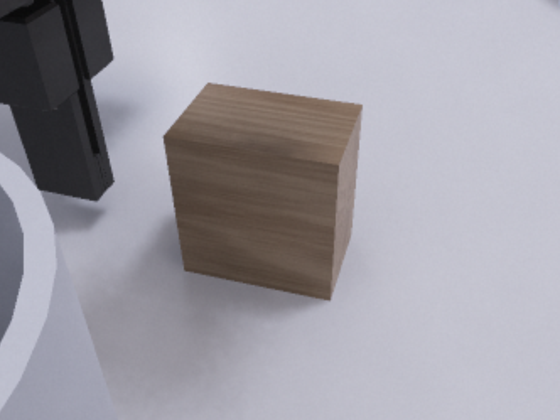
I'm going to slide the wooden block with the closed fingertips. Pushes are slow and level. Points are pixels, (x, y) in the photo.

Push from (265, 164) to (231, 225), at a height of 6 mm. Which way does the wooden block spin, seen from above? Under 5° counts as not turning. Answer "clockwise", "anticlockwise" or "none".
anticlockwise
